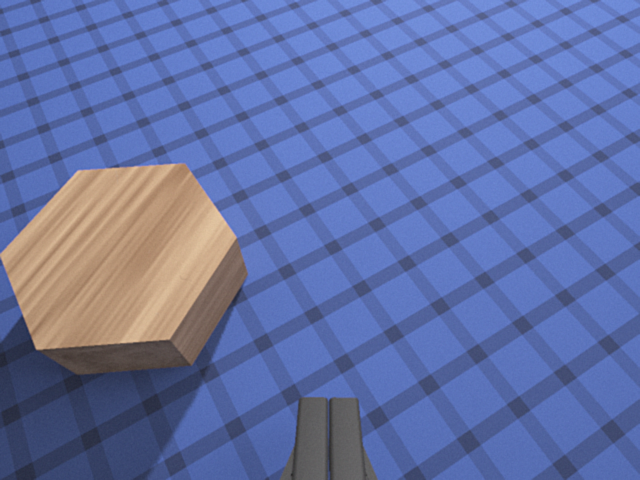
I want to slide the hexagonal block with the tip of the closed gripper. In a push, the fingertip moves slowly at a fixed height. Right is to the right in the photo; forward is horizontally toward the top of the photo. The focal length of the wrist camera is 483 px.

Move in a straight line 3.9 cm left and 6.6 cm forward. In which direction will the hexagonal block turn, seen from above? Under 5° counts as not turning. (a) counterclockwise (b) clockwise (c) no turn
a

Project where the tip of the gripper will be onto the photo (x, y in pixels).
(220, 222)

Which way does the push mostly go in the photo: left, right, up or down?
up

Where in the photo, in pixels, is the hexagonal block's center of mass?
(133, 265)
